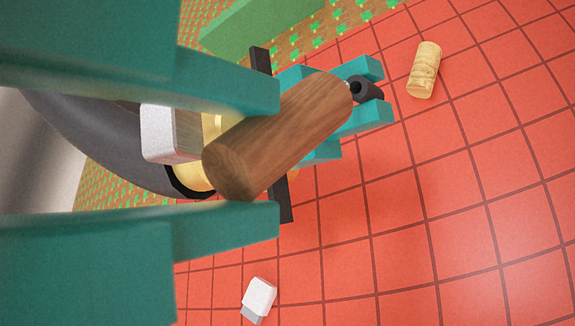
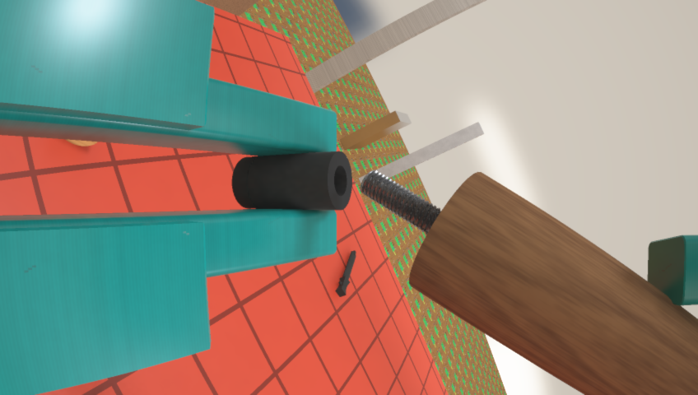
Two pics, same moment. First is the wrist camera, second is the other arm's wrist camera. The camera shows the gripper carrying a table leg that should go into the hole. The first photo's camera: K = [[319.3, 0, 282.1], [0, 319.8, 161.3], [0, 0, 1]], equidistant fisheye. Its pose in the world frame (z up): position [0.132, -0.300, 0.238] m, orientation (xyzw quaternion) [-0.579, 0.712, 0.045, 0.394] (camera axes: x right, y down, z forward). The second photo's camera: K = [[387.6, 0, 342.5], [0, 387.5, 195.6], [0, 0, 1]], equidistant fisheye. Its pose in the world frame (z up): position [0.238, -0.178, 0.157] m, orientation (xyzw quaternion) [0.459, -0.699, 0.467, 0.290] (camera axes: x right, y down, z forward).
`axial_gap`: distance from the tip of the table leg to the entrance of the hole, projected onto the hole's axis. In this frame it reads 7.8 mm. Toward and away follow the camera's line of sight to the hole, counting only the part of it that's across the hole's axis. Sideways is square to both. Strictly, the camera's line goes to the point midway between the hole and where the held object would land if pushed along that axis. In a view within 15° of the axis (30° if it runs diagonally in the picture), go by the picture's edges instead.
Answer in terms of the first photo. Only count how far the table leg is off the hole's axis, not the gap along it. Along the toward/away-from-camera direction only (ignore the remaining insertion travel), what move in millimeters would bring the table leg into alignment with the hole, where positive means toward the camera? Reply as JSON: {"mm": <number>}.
{"mm": 1.6}
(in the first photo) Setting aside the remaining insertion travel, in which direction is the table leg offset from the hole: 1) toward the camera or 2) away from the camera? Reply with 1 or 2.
2
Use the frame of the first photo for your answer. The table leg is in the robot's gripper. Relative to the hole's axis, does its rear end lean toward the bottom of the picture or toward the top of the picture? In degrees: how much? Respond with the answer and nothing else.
Down, 27°
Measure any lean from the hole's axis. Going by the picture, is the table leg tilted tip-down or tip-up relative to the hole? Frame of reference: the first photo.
tip-up
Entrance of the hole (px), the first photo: (355, 87)
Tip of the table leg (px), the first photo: (344, 86)
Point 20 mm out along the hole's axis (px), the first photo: (338, 77)
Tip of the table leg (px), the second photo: (368, 181)
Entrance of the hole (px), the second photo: (340, 180)
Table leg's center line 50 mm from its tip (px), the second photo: (573, 310)
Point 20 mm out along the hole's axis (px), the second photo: (425, 179)
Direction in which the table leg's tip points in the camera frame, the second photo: [-0.73, -0.48, 0.48]
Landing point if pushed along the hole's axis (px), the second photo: (335, 182)
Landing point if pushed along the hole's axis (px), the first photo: (351, 89)
